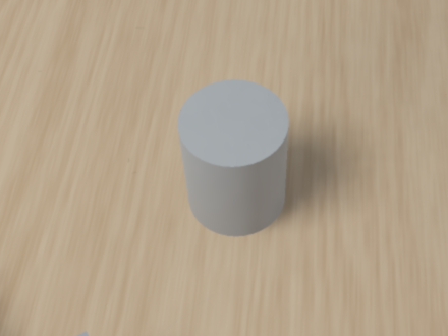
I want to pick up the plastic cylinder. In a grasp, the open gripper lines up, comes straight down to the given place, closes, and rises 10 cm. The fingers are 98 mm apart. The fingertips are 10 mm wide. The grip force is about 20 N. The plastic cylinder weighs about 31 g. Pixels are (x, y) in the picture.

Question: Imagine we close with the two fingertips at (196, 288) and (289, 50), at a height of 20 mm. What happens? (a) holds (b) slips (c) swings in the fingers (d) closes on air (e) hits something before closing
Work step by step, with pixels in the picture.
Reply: Way in: clear.
The fingers overlap it by 20 mm from their tips.
Width at the pads: 32 mm
Once gripped, the pads press on it head-on.
Weight: about 31 g
Center of mass: (234, 160), 3 mm horizontally from the middle of where it's gripped
The pads can hold that.
Answer: a
